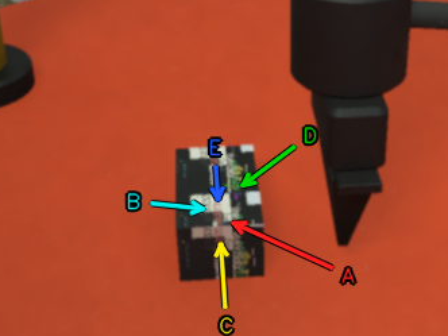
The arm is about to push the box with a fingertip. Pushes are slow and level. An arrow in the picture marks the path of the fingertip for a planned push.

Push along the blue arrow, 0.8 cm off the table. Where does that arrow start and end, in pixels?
From (215, 166) to (218, 199)

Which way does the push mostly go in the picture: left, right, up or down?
down

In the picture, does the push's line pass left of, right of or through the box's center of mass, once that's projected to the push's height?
Through it

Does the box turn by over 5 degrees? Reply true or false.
false
